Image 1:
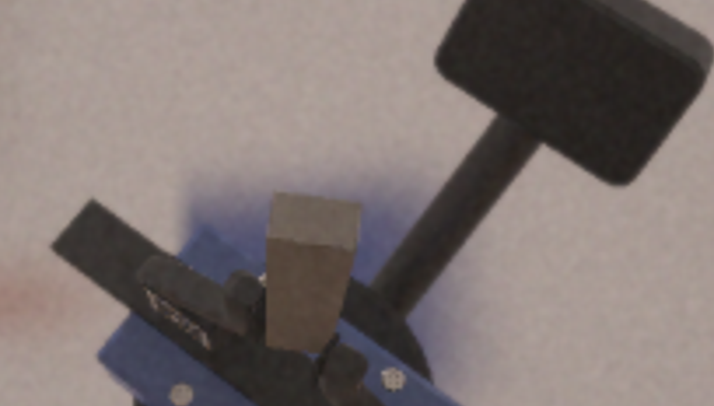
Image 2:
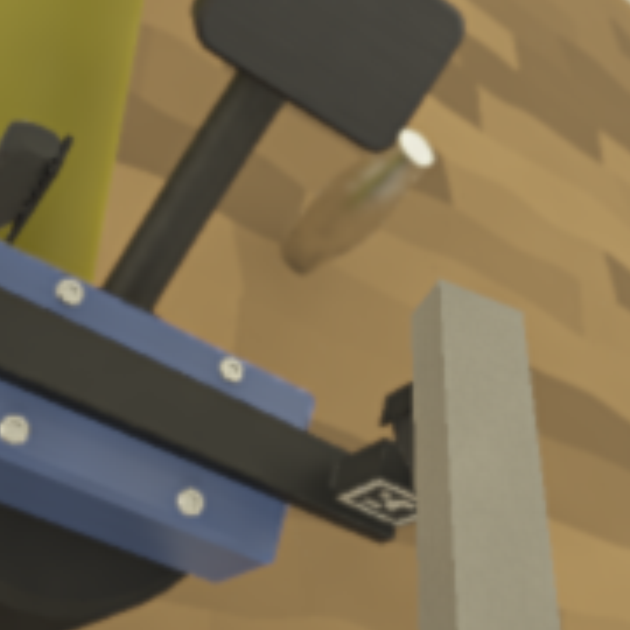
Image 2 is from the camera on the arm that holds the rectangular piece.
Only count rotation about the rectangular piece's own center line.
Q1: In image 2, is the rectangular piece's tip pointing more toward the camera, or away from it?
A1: Away
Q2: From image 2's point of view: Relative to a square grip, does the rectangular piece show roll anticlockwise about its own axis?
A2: No
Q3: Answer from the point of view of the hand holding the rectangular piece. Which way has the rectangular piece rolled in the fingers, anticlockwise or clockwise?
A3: Clockwise
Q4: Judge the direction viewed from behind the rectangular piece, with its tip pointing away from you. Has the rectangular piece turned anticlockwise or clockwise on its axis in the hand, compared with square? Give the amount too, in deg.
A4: Clockwise, 28°
